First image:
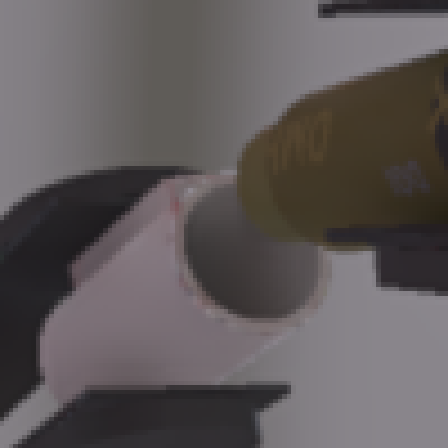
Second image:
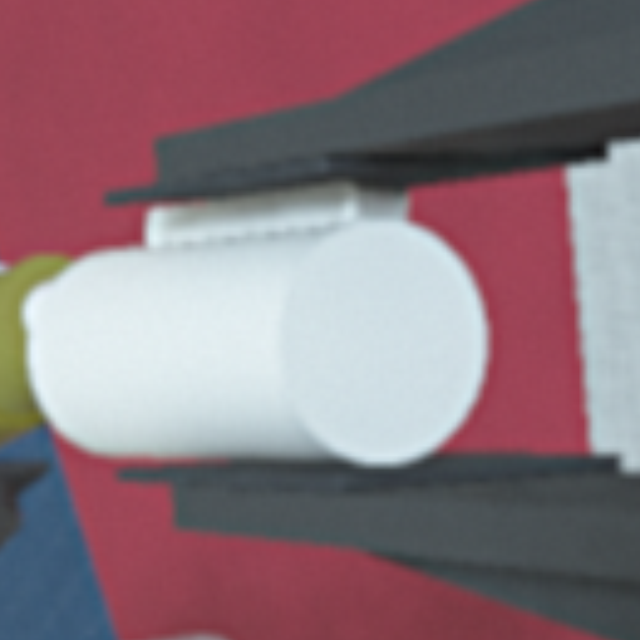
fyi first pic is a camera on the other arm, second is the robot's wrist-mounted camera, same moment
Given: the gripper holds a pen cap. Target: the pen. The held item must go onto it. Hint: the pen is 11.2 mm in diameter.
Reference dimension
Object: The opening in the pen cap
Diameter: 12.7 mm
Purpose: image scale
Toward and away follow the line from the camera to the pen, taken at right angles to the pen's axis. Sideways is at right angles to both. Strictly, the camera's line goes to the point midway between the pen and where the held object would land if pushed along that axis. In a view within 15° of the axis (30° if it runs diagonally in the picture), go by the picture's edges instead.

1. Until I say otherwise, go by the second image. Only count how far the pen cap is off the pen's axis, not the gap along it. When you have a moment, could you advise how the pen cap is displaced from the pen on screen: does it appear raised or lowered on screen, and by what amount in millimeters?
Lowered, 4.5 mm
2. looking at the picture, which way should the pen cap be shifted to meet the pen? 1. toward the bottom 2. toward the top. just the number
2
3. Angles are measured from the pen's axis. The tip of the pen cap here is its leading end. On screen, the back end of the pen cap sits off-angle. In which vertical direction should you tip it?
Up
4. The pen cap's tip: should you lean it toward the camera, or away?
toward
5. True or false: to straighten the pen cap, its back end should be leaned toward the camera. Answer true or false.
false
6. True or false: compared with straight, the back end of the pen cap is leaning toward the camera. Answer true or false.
true
